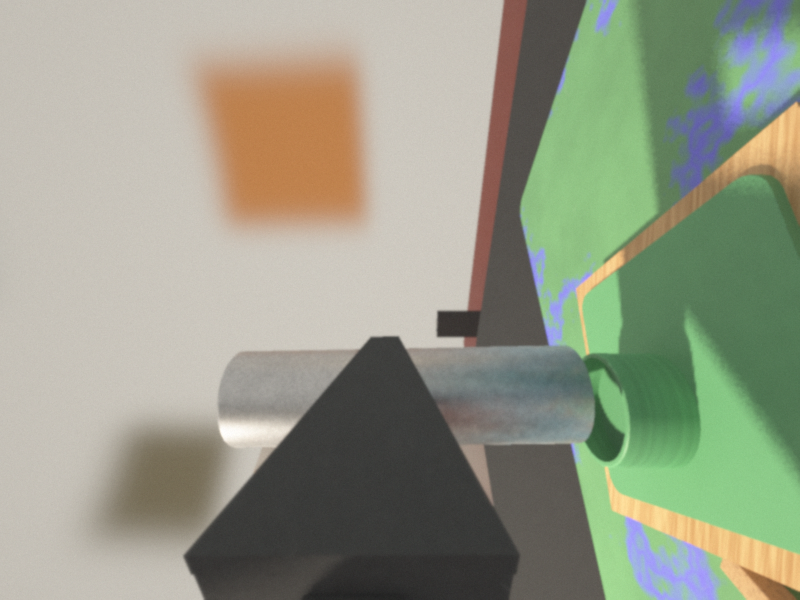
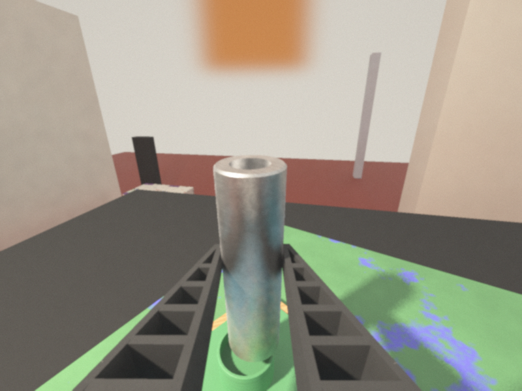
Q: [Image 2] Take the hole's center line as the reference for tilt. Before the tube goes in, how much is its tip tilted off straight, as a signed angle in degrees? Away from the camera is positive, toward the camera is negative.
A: +3°
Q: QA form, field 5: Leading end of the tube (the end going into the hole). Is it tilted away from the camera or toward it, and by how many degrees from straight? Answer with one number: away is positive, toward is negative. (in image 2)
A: 3°
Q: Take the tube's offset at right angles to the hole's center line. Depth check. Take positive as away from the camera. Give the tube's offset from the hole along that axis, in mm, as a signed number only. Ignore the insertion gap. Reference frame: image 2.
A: +0.8
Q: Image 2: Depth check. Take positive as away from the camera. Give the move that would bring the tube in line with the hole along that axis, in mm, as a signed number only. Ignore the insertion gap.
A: -0.8
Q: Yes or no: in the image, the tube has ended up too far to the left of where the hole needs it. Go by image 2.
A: No
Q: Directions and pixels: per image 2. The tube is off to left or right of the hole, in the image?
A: Right
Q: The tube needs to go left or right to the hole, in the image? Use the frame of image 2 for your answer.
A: Left
